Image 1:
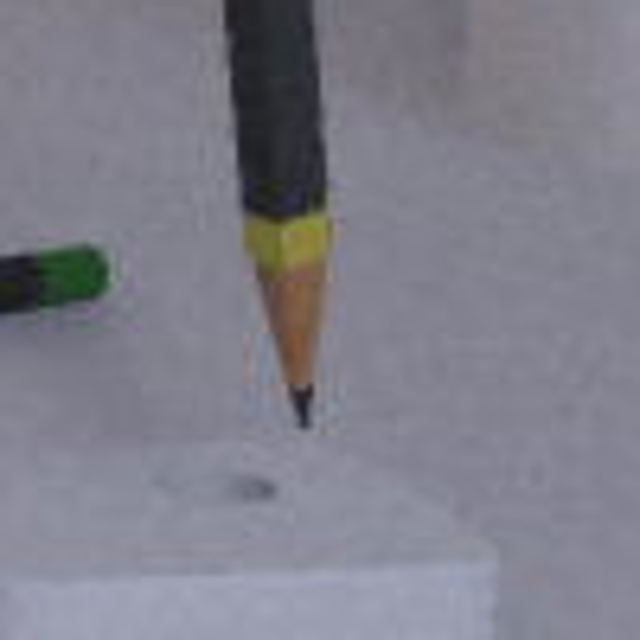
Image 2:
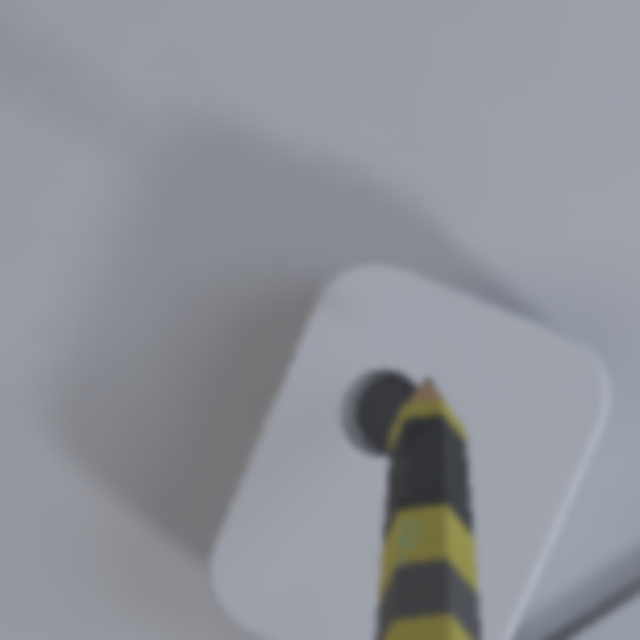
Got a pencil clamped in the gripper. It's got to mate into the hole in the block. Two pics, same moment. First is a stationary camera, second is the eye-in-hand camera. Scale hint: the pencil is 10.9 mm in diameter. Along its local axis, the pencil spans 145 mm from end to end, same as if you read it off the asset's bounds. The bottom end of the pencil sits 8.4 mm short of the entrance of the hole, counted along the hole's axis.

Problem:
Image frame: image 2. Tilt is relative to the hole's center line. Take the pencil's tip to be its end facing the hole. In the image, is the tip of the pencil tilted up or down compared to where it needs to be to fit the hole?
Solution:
up
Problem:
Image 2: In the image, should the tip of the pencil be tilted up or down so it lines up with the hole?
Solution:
down
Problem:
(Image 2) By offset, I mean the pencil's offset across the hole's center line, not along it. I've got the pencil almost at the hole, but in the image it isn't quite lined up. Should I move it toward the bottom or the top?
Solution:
bottom
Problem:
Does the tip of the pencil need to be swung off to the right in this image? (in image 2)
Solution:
Yes.
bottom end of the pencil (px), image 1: x=304, y=426
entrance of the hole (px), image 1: x=216, y=485
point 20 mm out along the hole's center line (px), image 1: x=232, y=318
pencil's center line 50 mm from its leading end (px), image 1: x=272, y=48
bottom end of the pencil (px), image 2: x=428, y=380
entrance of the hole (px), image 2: x=383, y=413
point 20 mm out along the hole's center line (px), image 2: x=367, y=411
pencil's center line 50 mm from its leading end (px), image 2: x=428, y=501
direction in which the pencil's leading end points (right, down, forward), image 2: [0.00, -0.29, 0.96]
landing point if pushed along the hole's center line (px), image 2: x=432, y=382
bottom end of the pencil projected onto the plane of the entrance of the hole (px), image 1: x=297, y=497
